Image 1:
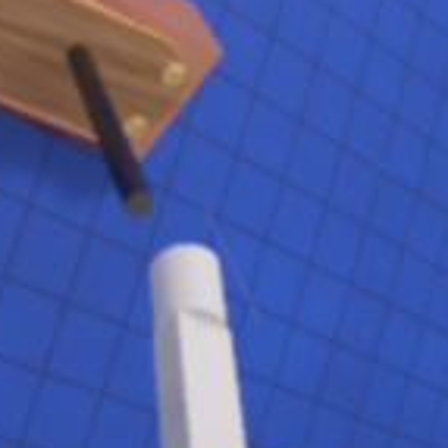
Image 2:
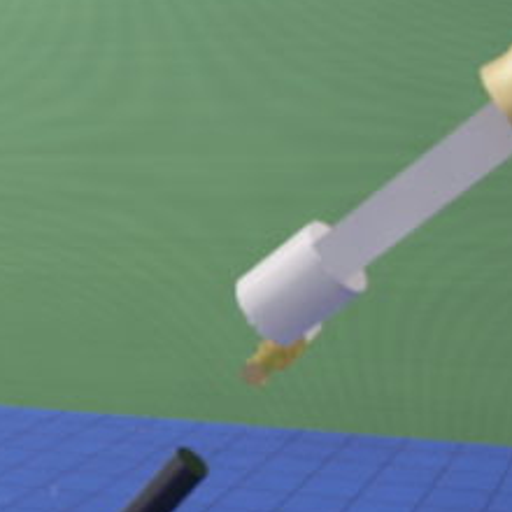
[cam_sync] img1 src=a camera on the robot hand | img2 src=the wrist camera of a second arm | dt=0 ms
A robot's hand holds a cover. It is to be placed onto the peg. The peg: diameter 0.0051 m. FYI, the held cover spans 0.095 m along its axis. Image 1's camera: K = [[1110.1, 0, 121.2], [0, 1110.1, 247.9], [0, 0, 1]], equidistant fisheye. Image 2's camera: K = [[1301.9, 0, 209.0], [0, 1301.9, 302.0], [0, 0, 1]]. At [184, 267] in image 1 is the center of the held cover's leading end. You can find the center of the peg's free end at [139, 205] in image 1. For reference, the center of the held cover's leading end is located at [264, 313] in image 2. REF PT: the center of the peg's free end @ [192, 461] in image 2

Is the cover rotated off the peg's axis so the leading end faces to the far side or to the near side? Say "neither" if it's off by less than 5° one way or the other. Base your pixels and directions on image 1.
neither
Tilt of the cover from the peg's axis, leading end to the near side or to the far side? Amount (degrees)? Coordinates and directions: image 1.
0°
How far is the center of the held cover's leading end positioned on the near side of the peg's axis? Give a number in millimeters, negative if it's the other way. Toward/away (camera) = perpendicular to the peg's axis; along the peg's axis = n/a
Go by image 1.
6
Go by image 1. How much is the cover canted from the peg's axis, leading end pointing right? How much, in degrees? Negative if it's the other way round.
12
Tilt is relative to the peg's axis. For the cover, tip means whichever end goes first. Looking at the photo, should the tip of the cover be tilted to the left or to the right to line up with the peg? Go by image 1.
To the left.
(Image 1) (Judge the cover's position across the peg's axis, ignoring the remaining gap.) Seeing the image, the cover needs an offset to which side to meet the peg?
The left
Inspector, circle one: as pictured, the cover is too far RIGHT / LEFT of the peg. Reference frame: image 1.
Right
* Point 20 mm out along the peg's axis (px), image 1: [174, 291]
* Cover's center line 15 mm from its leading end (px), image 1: [193, 350]
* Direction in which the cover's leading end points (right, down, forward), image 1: [-0.04, -0.73, 0.69]
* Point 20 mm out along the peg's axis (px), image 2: [295, 349]
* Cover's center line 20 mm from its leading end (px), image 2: [392, 213]
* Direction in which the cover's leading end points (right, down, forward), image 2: [-0.69, 0.56, 0.45]
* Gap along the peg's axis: 21 mm
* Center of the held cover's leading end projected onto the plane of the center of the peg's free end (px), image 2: [153, 436]
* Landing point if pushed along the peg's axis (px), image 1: [144, 174]
